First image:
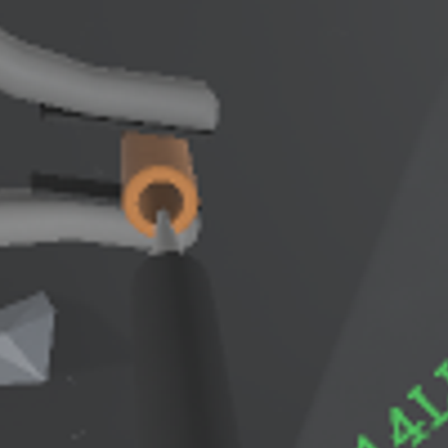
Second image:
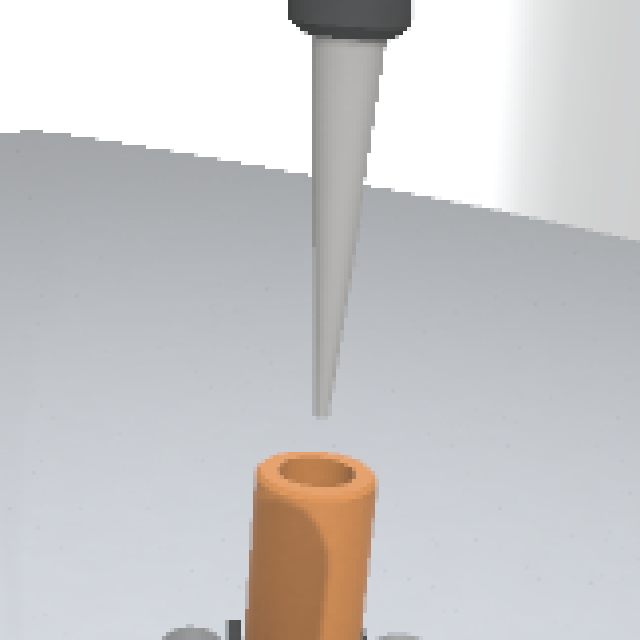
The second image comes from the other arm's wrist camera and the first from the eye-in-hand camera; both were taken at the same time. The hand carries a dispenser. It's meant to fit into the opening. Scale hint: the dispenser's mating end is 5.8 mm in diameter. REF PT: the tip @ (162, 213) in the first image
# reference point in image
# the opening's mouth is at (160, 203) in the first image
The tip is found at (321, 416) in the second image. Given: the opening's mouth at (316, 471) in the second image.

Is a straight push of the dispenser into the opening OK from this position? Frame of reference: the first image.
Yes. It's lined up and straight, so guide it straight in.
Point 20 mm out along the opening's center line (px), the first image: (166, 247)
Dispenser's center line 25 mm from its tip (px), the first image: (169, 272)
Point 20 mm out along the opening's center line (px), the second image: (335, 232)
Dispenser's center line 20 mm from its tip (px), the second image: (339, 171)
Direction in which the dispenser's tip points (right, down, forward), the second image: [-0.03, 0.89, 0.45]
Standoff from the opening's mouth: 4.8 mm
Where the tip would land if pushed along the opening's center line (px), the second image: (316, 471)
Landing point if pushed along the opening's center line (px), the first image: (160, 203)
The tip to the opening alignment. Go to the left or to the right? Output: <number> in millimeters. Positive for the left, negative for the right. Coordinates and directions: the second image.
0.0
